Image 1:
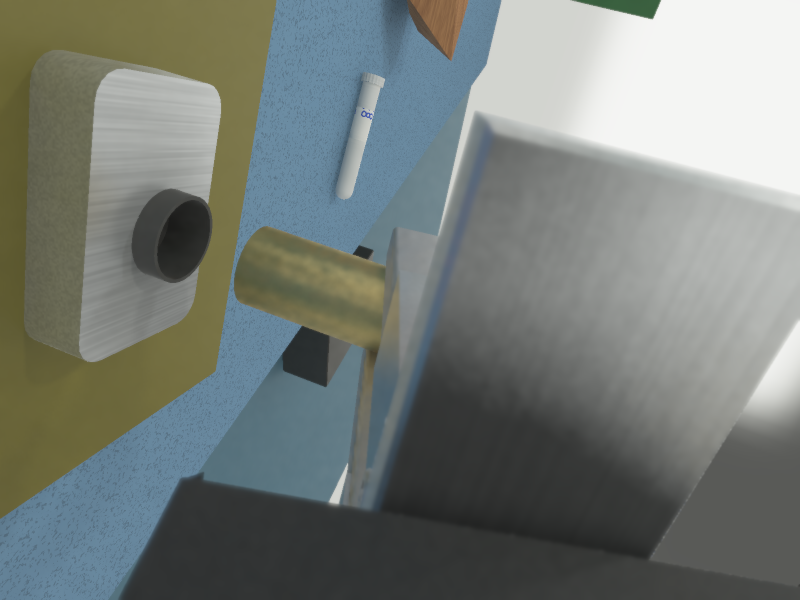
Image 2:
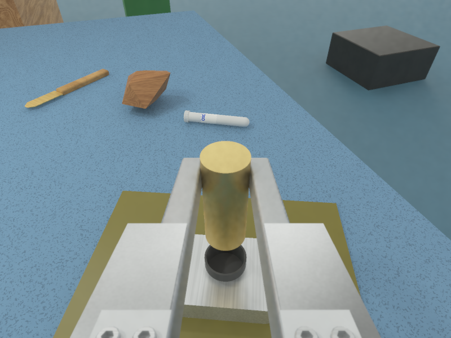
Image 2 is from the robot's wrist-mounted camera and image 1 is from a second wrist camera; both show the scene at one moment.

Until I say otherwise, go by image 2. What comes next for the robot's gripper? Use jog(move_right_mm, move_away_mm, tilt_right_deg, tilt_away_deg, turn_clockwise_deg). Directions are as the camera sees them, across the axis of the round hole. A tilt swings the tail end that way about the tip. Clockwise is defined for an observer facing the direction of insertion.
jog(0.0, 0.0, 0, 0, 0)

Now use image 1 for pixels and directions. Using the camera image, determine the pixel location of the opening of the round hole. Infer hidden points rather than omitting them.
x=185, y=240

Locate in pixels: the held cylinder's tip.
x=256, y=265

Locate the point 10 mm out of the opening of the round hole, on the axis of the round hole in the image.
x=212, y=249

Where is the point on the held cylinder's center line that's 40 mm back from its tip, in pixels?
x=374, y=306

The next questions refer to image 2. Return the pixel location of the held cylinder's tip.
x=225, y=233

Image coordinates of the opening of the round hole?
x=225, y=256

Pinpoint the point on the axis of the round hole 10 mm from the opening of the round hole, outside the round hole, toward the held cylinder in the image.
x=225, y=247

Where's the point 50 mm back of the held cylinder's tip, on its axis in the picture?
x=225, y=175

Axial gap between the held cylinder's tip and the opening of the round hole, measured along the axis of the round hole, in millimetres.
25.7 mm

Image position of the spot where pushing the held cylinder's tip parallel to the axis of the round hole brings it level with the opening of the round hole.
x=225, y=256

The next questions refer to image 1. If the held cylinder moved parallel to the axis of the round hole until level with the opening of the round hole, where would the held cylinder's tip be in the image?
x=185, y=240
